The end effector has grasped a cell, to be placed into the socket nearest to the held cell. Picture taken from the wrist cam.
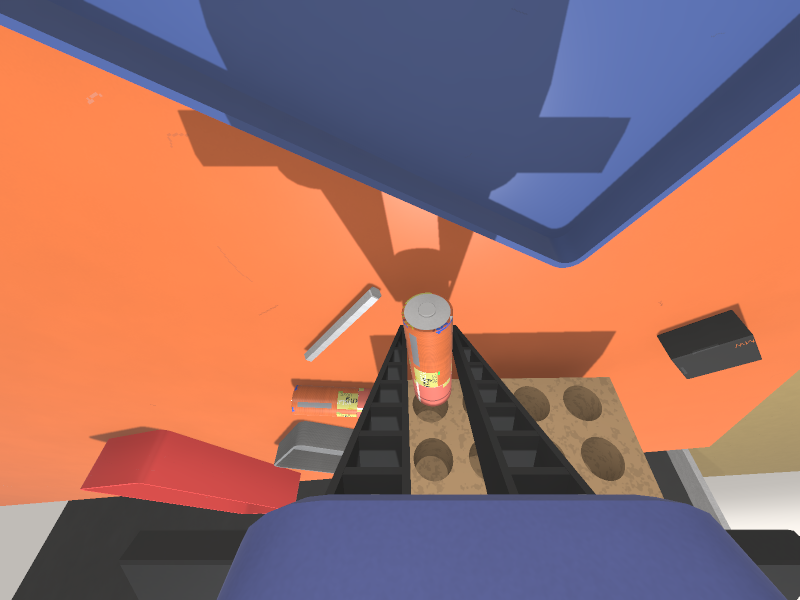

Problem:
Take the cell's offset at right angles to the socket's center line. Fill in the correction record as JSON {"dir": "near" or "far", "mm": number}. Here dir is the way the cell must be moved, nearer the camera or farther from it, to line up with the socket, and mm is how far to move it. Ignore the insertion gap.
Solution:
{"dir": "near", "mm": 2.5}
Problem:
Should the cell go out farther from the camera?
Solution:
No
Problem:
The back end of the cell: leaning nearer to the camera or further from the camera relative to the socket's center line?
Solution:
Further
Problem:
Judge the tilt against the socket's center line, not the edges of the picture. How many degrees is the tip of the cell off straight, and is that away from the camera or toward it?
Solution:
2°, toward the camera
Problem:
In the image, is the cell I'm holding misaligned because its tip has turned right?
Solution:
Yes
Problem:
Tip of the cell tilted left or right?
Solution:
Right
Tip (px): (432, 388)
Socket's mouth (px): (430, 404)
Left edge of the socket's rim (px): (412, 402)
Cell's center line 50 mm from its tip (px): (429, 338)
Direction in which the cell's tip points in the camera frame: [0.10, 0.67, 0.74]
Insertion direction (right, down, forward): [0.04, 0.65, 0.76]
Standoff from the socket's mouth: 17.0 mm
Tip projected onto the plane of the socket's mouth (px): (431, 400)
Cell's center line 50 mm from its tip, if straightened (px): (436, 342)
